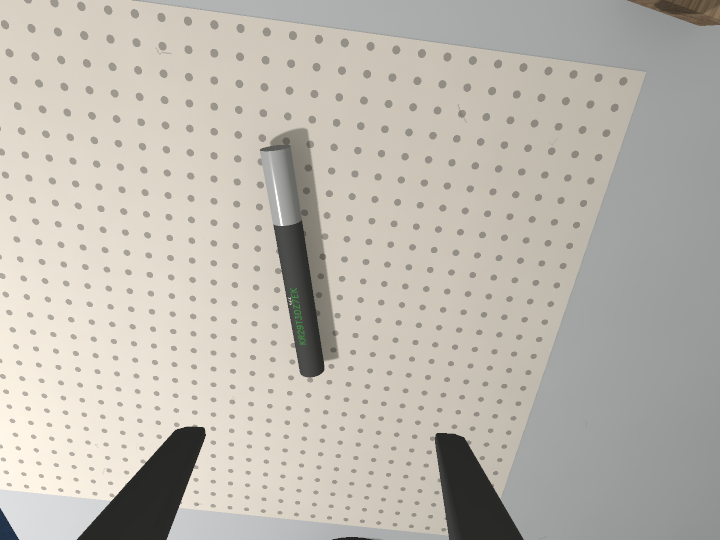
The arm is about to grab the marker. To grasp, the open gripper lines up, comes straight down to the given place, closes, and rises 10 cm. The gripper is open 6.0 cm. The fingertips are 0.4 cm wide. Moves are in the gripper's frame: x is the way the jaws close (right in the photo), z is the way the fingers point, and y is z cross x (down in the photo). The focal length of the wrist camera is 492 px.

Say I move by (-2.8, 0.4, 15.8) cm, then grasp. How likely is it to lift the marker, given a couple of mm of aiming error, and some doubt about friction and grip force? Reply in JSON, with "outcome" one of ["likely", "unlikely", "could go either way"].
{"outcome": "could go either way"}

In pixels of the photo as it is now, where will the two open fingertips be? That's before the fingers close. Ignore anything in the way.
(242, 233) and (349, 236)

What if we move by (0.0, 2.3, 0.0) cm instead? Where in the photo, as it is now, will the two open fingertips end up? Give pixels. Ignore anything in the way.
(214, 495) and (428, 501)

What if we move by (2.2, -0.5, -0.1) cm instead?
(288, 419) and (524, 425)

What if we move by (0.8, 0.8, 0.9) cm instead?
(244, 433) and (456, 438)

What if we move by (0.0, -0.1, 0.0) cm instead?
(205, 428) and (435, 434)

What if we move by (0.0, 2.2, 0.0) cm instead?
(214, 491) and (428, 497)

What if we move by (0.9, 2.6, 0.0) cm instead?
(246, 503) and (458, 508)

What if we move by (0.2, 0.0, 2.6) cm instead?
(238, 371) and (432, 376)

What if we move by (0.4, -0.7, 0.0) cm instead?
(219, 410) and (455, 416)
